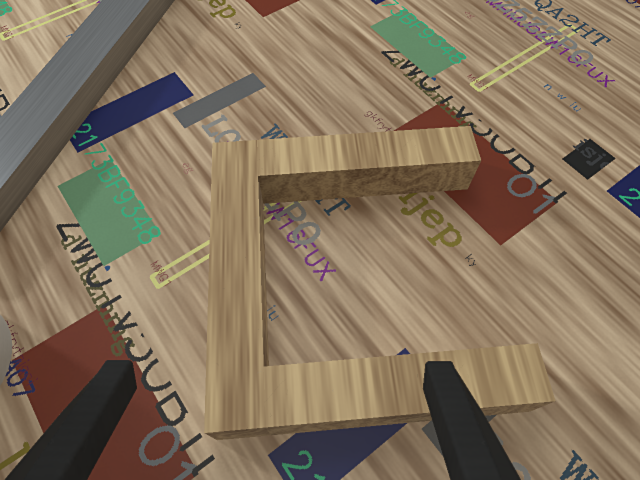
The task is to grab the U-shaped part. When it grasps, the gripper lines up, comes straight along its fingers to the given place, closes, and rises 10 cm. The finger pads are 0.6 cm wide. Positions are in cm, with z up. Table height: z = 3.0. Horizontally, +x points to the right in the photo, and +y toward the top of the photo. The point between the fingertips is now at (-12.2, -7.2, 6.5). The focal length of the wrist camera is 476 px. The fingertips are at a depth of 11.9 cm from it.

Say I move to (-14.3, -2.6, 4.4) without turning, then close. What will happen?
It's held firmly, and lifts cleanly.
